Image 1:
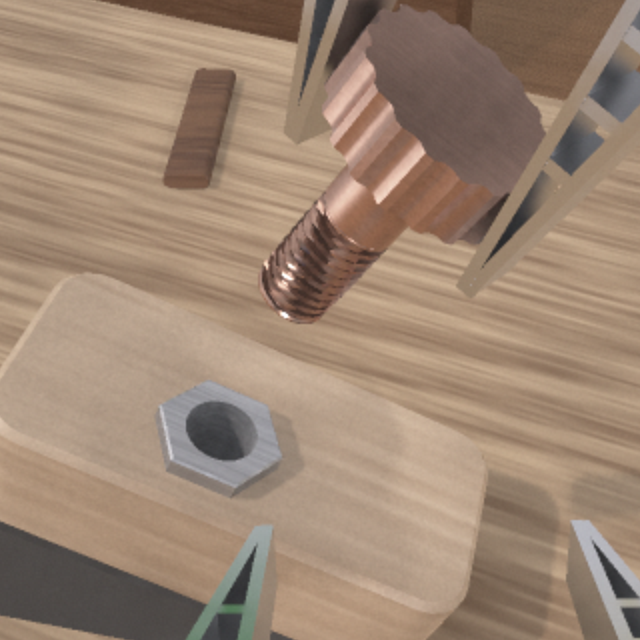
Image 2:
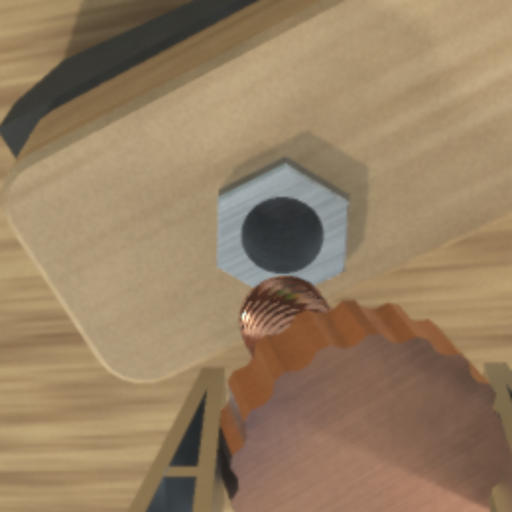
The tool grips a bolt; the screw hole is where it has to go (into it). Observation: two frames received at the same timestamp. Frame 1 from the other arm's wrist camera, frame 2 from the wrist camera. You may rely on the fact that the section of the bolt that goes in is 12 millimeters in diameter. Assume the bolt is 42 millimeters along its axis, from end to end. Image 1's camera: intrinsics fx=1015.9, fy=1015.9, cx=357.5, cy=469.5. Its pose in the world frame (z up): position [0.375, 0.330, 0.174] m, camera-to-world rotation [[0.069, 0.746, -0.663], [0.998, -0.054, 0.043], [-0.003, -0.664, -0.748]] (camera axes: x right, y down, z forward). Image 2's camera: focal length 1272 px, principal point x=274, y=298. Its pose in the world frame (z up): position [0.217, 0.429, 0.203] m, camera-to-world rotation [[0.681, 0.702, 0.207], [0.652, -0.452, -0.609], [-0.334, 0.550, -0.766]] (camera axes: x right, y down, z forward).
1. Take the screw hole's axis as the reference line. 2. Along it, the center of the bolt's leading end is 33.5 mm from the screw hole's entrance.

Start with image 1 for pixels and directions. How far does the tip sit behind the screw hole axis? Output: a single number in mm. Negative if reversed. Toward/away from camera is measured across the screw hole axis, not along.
2.2
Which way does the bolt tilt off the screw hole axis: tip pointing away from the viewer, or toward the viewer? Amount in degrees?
away, 2.0°
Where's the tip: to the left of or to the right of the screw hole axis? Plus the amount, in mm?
right, 1.1 mm
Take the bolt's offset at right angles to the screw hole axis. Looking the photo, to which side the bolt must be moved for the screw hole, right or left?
Left
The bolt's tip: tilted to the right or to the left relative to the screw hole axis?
left
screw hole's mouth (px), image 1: x=222, y=430
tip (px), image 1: x=290, y=292
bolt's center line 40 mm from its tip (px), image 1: x=453, y=111
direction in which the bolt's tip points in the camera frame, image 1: [-0.55, 0.43, 0.72]
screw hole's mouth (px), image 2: x=282, y=235
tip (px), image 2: x=281, y=316
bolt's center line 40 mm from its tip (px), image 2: x=366, y=458
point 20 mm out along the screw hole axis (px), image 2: x=282, y=289
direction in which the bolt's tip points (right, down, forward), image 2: [-0.21, -0.35, 0.91]
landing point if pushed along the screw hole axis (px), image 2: x=282, y=221
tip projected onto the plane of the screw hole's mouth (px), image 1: x=231, y=424
